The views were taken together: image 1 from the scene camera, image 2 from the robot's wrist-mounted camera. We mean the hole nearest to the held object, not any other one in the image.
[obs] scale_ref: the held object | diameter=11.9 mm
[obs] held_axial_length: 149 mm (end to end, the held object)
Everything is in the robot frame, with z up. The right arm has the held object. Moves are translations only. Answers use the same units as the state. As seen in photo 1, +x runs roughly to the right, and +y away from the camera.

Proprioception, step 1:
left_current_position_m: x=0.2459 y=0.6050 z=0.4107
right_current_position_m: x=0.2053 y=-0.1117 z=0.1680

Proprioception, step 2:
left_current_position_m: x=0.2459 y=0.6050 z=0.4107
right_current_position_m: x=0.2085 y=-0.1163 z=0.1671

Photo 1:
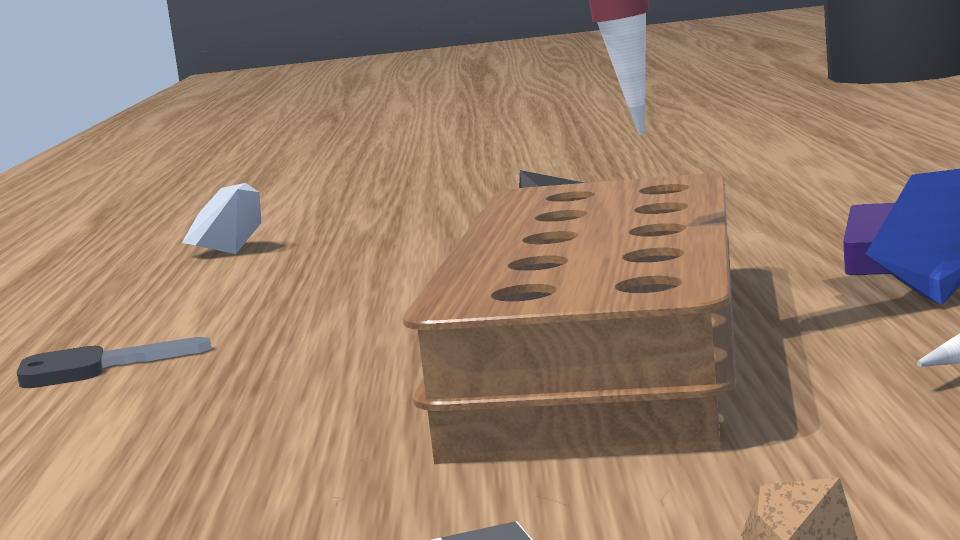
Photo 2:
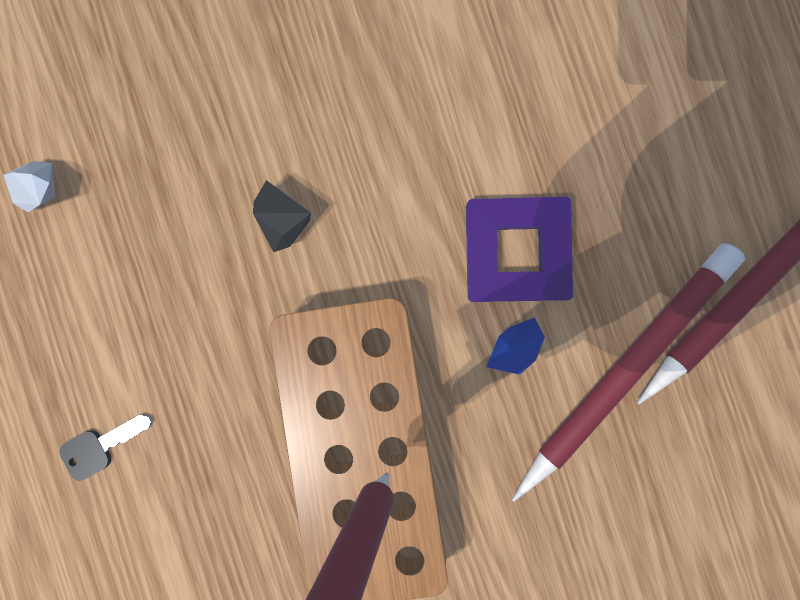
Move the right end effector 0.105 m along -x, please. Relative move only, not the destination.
x=-0.1050 y=0.0000 z=0.0000
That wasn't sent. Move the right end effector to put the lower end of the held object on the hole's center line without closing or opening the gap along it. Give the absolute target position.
x=0.2100 y=-0.1136 z=0.1671
